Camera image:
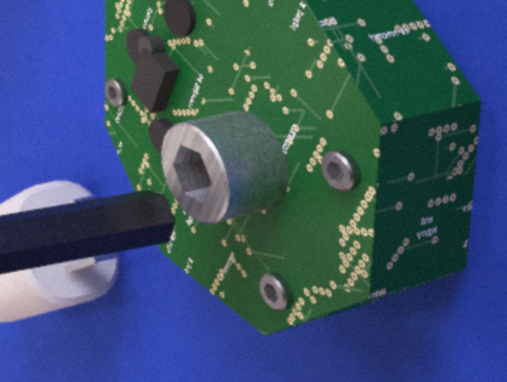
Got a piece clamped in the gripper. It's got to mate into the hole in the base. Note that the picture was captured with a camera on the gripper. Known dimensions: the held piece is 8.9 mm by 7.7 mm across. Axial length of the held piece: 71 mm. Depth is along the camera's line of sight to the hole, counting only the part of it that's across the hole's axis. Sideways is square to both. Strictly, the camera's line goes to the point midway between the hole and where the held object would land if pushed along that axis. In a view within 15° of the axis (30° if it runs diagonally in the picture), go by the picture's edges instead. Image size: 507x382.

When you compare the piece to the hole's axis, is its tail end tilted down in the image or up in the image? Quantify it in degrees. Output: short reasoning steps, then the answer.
Tip at [161, 215]
20 mm back along its center line: [56, 234]
If it were straight, that would be at [58, 241]
The difference has a component of 7.1 px up in the image
At about 6.63 px/mm, that's 7.1 / 6.63 = 1.1 mm
Its tail end leans asin(1.1 / 20) = 3° that way, so its tip points down in the image
=> 3° up

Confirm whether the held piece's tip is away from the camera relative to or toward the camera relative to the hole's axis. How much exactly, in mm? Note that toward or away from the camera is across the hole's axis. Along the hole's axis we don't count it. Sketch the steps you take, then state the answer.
Tip at [161, 215], hole at [191, 173]
Gap along the axis ≈ 0.4 mm
Pushed straight in, it lands at [163, 214]
Its miss has a component of 40.9 px away from the camera
Scale that way ≈ 3.48 px/mm
Offset = 40.9 / 3.48 = 11.8 mm
=> 11.8 mm away

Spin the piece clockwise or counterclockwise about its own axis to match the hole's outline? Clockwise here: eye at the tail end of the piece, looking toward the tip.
Clockwise

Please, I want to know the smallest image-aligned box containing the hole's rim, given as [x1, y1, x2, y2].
[173, 145, 211, 201]

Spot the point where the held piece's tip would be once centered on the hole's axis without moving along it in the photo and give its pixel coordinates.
[190, 173]

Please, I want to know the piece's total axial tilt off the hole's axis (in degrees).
3
